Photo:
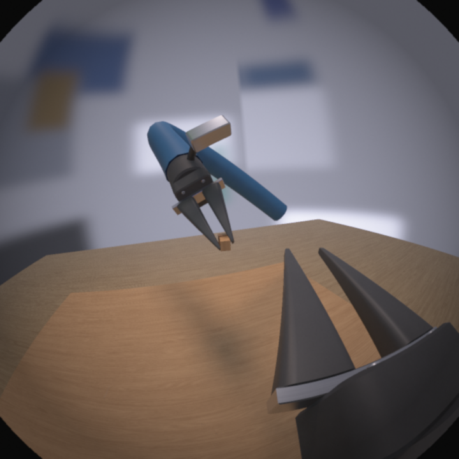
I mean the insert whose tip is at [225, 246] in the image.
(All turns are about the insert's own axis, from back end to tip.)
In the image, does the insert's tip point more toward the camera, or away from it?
toward
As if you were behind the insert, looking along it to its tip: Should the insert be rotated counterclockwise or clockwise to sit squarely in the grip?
clockwise
